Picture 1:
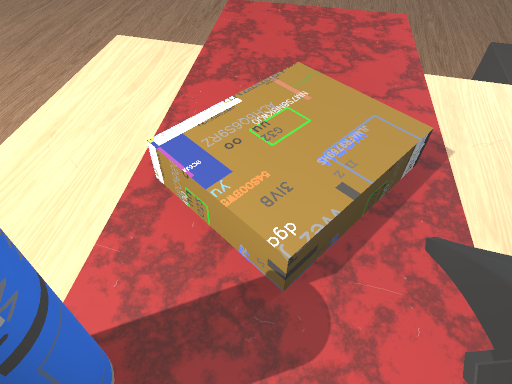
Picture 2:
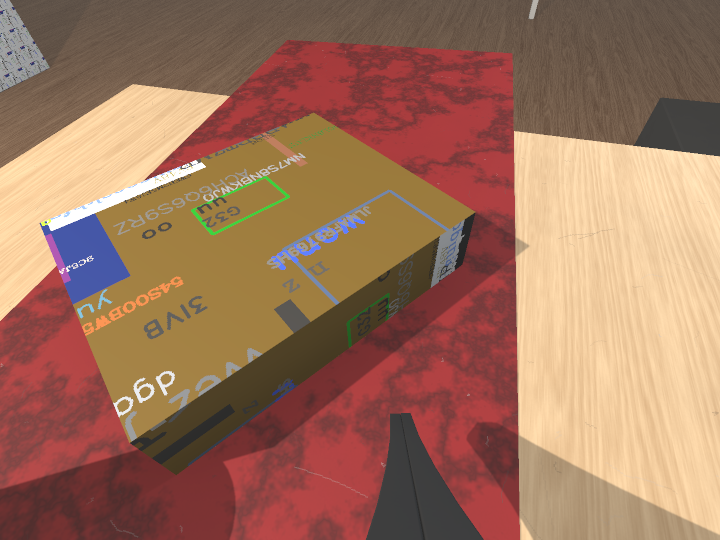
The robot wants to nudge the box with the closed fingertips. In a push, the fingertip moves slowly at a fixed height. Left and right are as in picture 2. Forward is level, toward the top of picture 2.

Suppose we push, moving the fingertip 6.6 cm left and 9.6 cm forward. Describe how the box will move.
It slides along with almost no turn.

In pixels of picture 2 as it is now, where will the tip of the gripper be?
(258, 234)

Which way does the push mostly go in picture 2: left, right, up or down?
up

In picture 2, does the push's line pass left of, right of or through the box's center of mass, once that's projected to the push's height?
Through it

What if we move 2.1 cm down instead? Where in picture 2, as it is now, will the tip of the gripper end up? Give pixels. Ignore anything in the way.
(397, 441)

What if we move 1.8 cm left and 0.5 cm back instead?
(346, 436)

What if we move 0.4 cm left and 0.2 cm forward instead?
(387, 415)

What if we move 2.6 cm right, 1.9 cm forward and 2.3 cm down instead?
(456, 396)

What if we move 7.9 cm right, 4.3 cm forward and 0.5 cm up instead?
(588, 307)

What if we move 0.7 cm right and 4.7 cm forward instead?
(407, 310)

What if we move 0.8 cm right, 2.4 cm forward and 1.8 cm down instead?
(412, 378)
